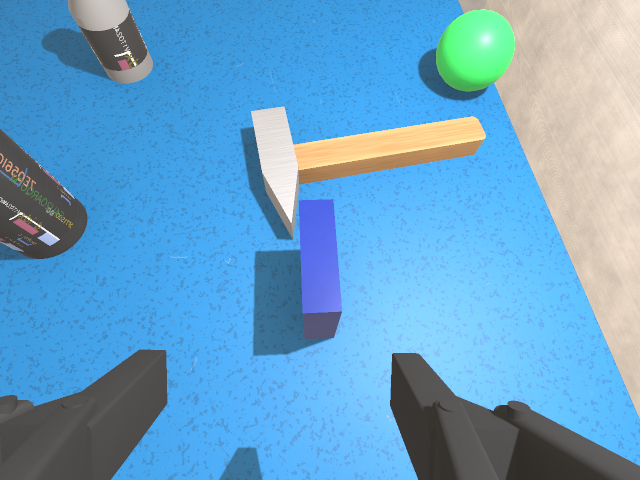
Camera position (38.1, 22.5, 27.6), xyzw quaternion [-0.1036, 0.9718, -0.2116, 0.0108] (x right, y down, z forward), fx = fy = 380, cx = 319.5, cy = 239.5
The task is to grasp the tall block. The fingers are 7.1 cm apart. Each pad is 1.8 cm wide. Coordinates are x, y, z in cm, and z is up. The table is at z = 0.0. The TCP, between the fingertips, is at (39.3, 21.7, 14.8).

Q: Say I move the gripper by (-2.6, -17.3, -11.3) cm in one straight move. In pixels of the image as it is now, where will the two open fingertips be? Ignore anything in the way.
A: (333, 163) and (425, 165)

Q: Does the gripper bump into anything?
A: Yes

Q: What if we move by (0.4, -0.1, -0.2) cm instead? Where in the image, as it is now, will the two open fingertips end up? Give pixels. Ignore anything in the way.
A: (158, 372) and (378, 375)

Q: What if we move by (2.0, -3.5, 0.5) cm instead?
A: (145, 259) and (350, 263)

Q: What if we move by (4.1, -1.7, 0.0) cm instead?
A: (71, 299) and (280, 302)

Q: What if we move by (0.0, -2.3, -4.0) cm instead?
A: (217, 331) and (380, 333)
